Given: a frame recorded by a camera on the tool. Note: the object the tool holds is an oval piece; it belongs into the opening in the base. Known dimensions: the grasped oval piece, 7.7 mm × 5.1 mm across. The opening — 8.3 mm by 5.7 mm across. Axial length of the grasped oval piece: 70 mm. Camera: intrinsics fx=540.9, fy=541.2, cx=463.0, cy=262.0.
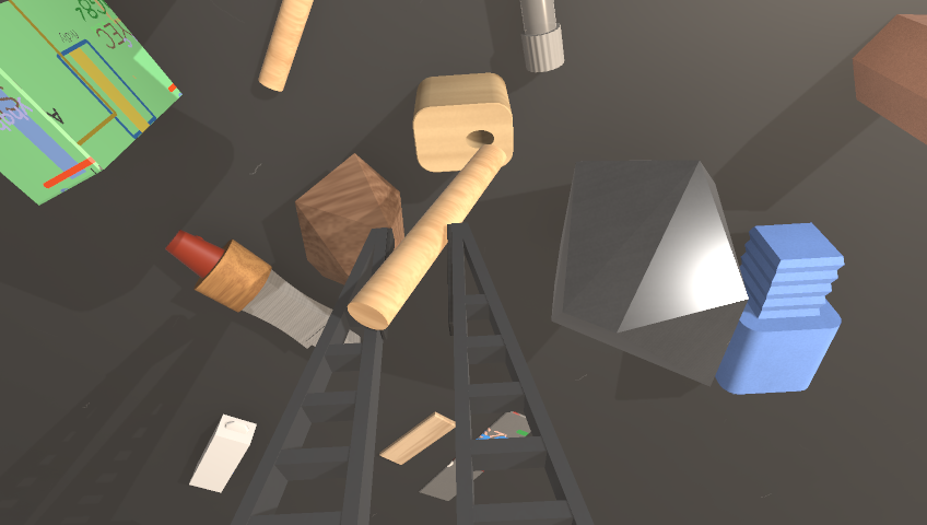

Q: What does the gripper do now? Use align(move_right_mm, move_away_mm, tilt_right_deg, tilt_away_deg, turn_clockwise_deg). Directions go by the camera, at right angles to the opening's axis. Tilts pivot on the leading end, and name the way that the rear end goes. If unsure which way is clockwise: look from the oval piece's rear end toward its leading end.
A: align(-3.2, 2.2, 21, 5, -18)
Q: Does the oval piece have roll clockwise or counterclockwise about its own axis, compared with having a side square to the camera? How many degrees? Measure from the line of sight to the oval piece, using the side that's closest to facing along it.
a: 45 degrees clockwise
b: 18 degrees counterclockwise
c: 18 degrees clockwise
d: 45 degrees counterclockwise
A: b
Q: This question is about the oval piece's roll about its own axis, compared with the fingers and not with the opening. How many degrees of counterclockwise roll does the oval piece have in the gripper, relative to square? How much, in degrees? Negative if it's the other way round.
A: -19
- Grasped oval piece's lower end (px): [493, 154]
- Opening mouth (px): [479, 139]
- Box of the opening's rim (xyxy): [465, 130, 494, 148]
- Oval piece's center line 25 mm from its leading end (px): [460, 196]
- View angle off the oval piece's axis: 29 degrees
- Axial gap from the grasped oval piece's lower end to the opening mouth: 14.5 mm
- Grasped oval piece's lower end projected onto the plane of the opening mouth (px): [489, 131]
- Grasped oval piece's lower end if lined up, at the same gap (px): [482, 162]
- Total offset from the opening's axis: 3.8 mm
